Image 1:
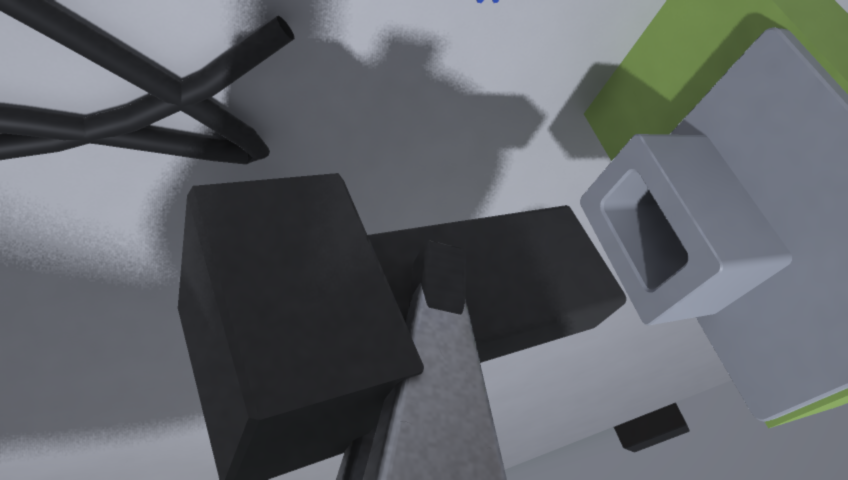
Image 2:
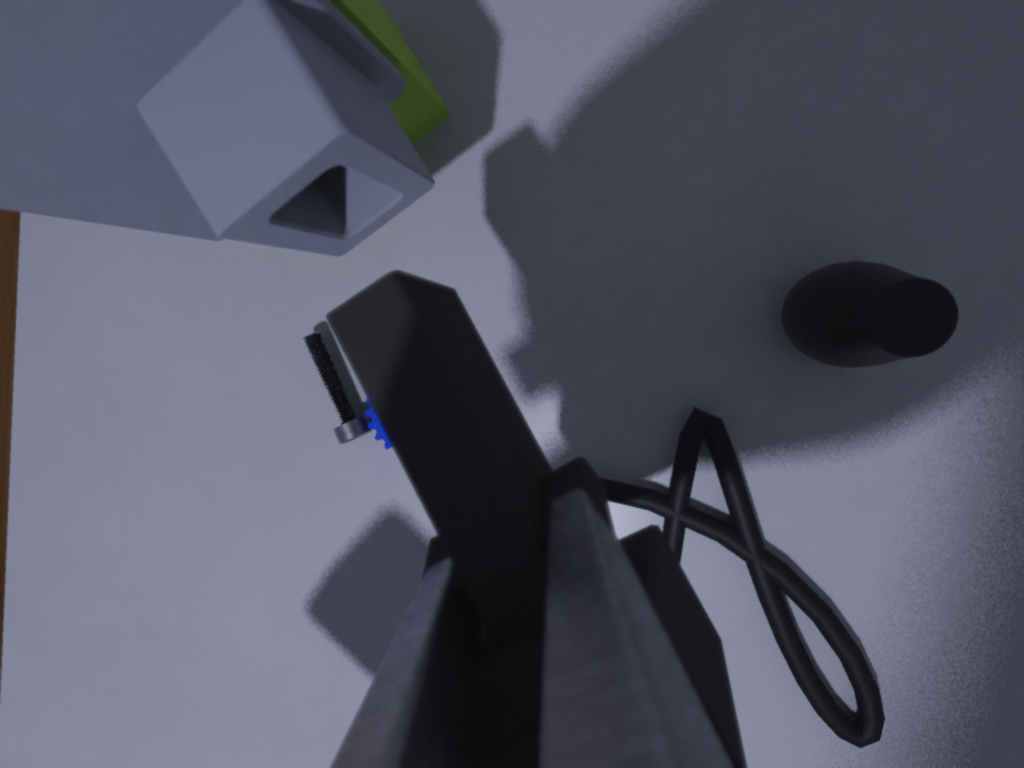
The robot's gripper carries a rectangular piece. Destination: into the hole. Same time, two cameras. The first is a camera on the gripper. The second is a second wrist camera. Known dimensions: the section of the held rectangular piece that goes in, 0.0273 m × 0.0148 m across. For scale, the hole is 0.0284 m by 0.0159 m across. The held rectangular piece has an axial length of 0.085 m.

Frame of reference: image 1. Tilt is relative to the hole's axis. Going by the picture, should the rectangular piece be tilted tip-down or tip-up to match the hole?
tip-down
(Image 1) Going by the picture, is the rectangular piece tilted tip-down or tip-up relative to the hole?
tip-up
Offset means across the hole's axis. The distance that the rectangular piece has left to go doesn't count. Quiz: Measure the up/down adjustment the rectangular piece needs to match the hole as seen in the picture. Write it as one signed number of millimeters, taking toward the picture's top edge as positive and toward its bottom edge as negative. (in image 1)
+7.5 mm
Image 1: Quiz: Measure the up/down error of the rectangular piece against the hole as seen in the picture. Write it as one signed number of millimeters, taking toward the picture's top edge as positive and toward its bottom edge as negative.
-7.5 mm
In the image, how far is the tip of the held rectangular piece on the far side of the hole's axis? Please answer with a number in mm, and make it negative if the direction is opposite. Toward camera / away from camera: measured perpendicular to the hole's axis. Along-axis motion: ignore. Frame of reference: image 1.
-2.0
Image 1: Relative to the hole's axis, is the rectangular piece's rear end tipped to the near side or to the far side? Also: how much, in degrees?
near side, 5 degrees
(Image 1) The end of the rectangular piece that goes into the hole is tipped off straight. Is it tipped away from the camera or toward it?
away
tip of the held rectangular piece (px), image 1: x=578, y=266
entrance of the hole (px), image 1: x=640, y=230
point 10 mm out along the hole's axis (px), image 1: x=611, y=232
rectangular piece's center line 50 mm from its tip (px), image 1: x=394, y=308
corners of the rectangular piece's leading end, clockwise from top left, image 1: x=567, y=202, x=629, y=300, x=590, y=331, x=536, y=237
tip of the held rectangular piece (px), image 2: x=397, y=302
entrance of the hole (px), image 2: x=342, y=207
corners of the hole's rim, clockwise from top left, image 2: x=267, y=220, x=335, y=164, x=403, y=196, x=348, y=238
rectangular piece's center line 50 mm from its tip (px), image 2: x=528, y=551
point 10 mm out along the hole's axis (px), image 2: x=370, y=251
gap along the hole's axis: 22.9 mm
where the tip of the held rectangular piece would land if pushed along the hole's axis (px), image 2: x=330, y=194
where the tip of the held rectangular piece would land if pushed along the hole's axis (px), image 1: x=649, y=258
